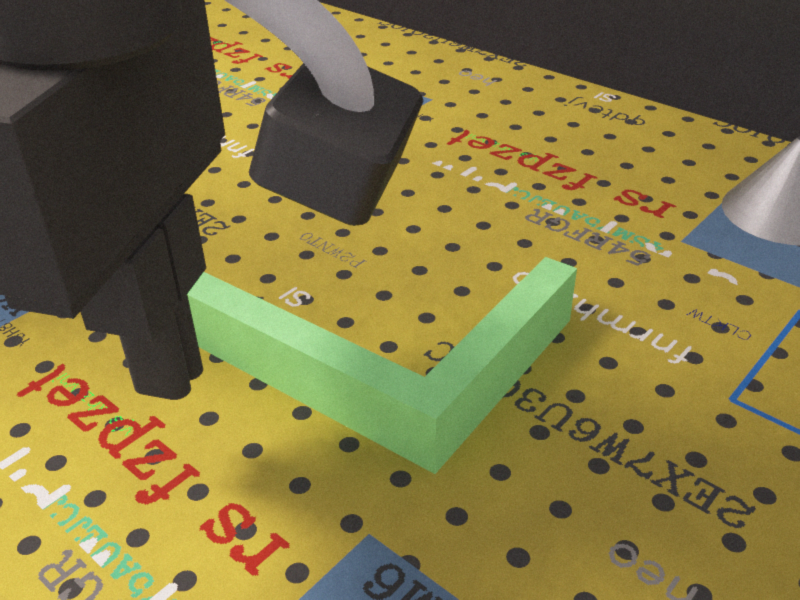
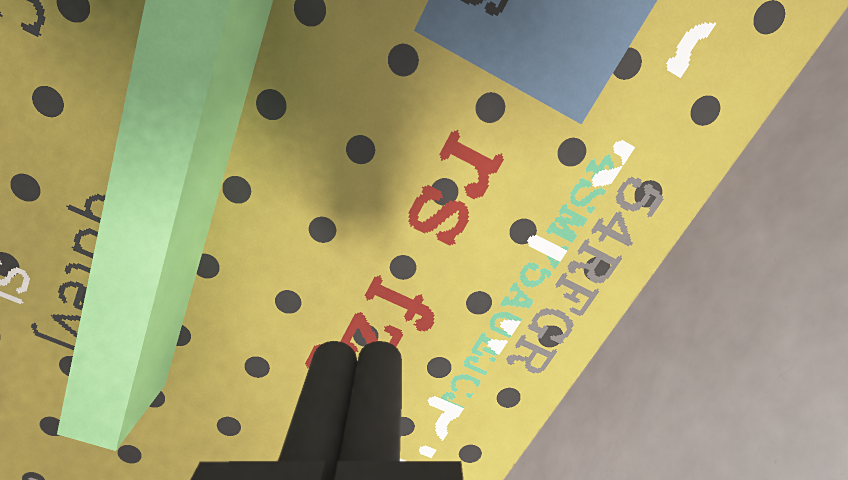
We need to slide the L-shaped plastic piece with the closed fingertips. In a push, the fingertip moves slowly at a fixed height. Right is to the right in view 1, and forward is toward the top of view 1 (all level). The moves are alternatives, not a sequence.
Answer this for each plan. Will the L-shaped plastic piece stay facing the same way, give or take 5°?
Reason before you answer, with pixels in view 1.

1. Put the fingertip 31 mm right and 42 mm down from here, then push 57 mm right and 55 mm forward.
Center of mass: (390, 356)
Path: (258, 450) to (393, 362)
Looking along the push, its line passes 1 mm right of the center of mass.
That leaves almost no lever to turn it.
Answer: Yes.

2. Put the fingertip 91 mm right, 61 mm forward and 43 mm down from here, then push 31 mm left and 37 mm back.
Center of mass: (390, 356)
Path: (399, 353) to (330, 408)
Looking along the push, its line passes 1 mm right of the center of mass.
That leaves almost no lever to turn it.
Answer: Yes.

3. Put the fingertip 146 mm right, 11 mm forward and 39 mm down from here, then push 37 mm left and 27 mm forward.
Center of mass: (390, 356)
Path: (526, 423) to (437, 381)
Looking along the push, its line passes 1 mm left of the center of mass.
That leaves almost no lever to turn it.
Answer: Yes.

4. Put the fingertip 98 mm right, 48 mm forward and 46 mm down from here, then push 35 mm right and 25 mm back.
Center of mass: (390, 356)
Path: (414, 377) to (492, 414)
Looking along the push, its line passes 1 mm left of the center of mass.
That leaves almost no lever to turn it.
Answer: Yes.
